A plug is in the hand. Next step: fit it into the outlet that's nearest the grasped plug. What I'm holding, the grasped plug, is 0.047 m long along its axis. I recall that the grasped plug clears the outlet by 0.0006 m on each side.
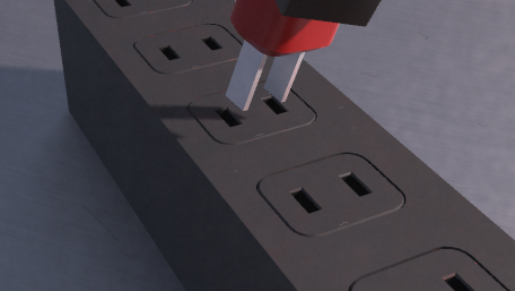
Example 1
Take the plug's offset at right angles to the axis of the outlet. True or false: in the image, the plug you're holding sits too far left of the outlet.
False
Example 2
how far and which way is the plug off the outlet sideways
0.8 mm right
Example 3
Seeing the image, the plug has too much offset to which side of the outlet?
The right
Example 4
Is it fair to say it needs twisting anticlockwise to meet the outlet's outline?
No
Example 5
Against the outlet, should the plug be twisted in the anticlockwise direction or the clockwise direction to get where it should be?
clockwise
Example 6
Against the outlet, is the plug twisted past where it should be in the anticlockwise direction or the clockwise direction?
anticlockwise
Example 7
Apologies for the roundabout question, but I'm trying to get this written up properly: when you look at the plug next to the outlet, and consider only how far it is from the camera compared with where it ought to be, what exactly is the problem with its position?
It's too close to the camera
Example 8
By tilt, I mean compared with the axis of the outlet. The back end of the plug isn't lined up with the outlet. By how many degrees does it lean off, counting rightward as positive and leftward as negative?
+16°
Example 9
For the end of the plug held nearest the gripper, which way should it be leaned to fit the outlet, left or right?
left
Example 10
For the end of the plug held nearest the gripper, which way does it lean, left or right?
right
